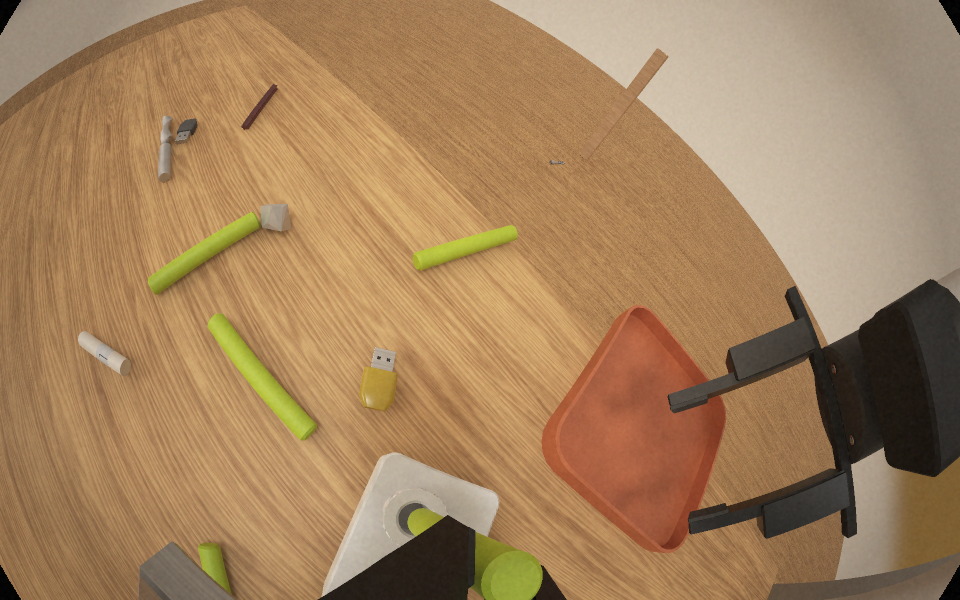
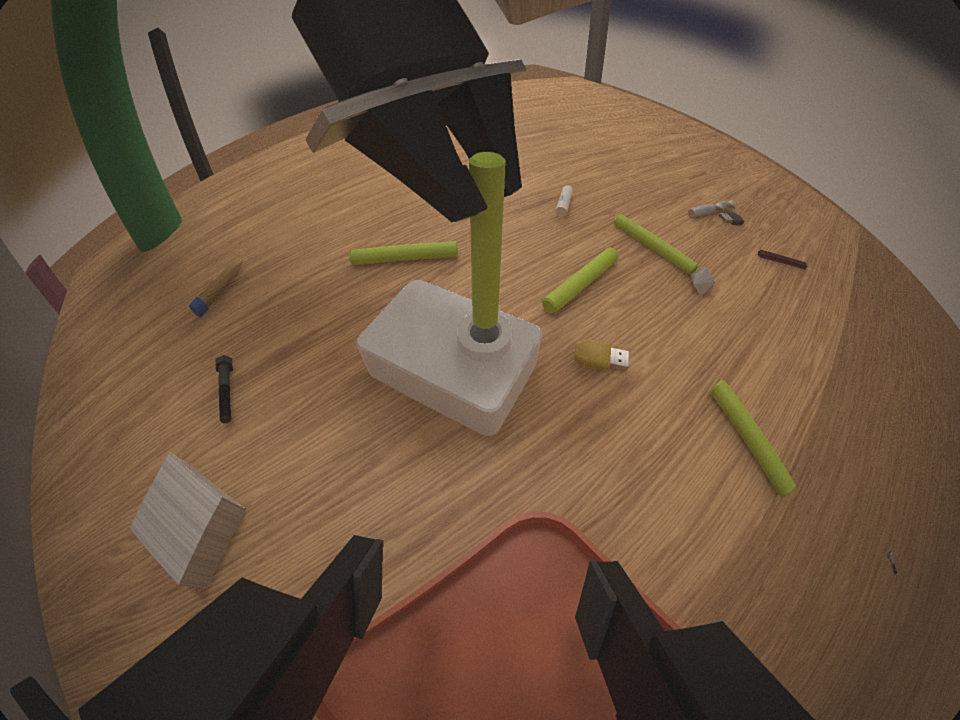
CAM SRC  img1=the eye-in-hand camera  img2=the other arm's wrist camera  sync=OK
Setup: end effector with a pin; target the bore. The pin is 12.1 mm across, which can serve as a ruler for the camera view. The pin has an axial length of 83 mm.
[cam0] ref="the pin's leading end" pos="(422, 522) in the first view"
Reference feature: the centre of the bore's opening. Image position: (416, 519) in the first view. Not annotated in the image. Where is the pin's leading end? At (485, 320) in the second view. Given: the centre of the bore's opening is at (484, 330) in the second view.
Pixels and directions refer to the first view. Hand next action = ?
It's lined up and straight, so guide it straight in.
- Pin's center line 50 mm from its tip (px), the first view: (460, 548)
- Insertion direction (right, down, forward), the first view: [-0.35, 0.45, 0.82]
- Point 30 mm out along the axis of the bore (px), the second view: (484, 286)
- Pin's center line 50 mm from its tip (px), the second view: (486, 235)
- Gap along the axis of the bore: 8 mm
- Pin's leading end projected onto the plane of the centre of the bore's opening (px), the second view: (485, 331)
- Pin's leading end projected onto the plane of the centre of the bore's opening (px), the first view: (418, 519)
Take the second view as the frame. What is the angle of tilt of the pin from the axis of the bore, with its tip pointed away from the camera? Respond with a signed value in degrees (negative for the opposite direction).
0
